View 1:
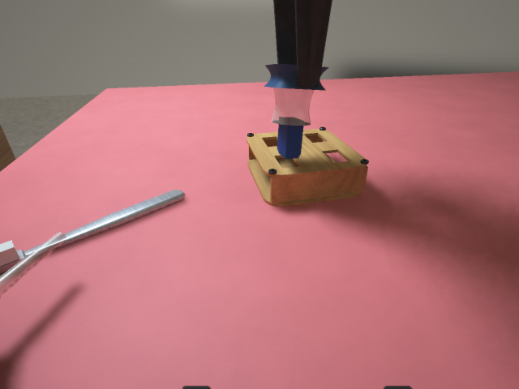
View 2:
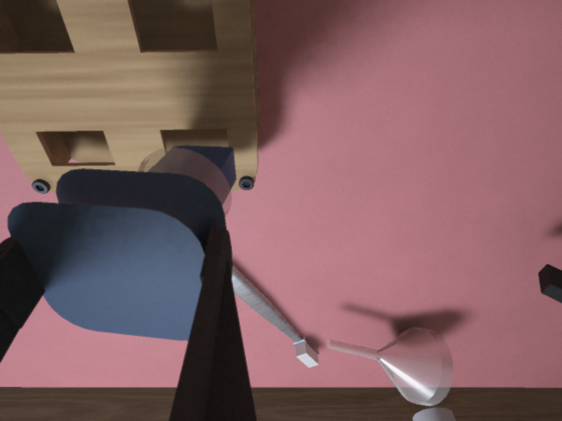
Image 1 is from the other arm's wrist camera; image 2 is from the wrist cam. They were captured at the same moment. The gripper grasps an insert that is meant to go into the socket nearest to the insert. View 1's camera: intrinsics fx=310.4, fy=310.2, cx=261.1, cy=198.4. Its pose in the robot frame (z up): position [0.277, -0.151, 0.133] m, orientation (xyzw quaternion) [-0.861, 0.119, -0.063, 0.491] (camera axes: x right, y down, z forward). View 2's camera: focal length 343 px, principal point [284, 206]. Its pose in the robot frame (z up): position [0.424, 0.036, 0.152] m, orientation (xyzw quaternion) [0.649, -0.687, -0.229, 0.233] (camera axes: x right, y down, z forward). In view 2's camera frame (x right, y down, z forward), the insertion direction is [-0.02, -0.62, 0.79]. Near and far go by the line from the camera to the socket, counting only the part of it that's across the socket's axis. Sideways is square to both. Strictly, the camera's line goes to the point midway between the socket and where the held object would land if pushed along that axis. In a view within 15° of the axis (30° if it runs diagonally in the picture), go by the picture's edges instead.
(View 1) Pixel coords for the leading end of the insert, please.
[288, 155]
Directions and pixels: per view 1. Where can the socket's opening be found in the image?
[286, 160]
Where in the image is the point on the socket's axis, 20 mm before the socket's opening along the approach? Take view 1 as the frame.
[287, 137]
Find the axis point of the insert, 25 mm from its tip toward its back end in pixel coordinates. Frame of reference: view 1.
[290, 124]
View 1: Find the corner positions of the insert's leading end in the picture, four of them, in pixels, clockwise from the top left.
[278, 153], [290, 153], [297, 158], [285, 158]
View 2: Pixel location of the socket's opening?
[196, 147]
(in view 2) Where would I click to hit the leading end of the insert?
[209, 158]
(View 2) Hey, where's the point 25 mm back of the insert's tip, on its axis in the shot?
[185, 190]
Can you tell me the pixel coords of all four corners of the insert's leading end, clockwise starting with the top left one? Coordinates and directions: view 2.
[184, 145], [231, 147], [233, 171], [188, 168]
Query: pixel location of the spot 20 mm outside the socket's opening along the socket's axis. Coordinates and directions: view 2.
[186, 174]
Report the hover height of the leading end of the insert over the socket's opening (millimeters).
7.0
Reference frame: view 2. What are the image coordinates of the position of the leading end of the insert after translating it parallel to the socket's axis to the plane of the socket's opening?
[211, 149]
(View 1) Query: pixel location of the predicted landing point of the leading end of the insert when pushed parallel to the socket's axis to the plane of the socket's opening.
[287, 163]
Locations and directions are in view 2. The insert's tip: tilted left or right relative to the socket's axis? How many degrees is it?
10° right
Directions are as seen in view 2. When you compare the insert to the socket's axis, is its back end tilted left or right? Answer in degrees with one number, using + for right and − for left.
-10
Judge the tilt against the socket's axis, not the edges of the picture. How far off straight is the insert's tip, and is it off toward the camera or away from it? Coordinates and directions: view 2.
2°, away from the camera
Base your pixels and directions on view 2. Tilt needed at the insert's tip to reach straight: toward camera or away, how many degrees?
Toward, 2°
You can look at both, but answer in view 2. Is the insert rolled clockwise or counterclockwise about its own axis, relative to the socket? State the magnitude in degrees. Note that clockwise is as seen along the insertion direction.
1° counterclockwise
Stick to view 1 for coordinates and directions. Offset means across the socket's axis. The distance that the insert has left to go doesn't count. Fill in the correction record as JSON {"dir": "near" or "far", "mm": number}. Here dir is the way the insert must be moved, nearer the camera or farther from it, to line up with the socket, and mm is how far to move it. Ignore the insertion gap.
{"dir": "far", "mm": 6.1}
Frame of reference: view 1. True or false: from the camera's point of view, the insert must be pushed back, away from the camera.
True
